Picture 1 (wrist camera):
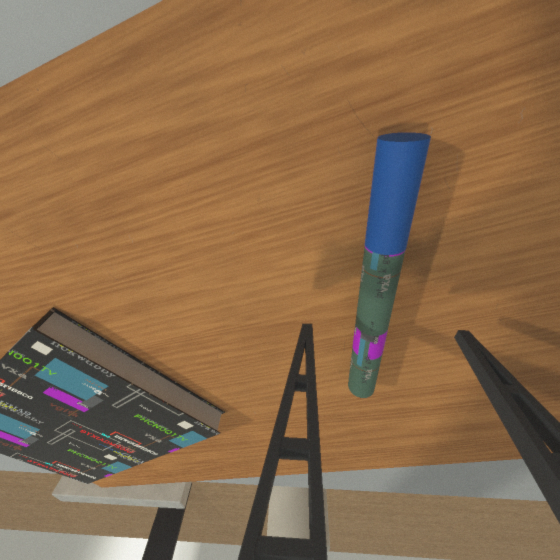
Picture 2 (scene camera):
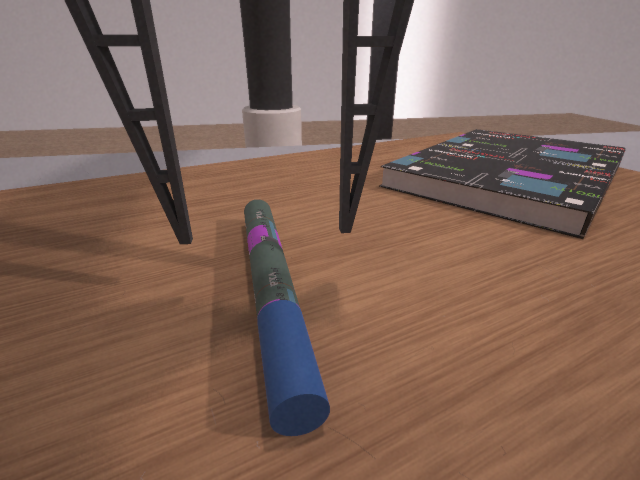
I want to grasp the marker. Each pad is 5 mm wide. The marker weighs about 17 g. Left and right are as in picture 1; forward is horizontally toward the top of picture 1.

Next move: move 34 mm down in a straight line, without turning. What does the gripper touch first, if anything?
The table
